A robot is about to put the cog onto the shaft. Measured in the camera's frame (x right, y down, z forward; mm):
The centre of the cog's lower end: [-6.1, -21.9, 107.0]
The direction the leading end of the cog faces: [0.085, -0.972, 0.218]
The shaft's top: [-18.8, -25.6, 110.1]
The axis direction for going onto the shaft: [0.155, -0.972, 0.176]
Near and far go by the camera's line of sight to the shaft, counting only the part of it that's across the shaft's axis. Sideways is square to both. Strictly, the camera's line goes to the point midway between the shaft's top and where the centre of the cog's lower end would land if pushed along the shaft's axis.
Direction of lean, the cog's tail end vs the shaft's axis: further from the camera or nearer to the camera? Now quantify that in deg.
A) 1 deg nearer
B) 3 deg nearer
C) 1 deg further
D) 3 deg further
B
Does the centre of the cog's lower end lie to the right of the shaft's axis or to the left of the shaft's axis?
right
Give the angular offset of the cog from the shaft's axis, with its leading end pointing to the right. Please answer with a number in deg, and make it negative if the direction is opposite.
-4
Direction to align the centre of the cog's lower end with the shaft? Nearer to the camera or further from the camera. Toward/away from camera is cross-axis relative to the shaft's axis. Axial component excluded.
further
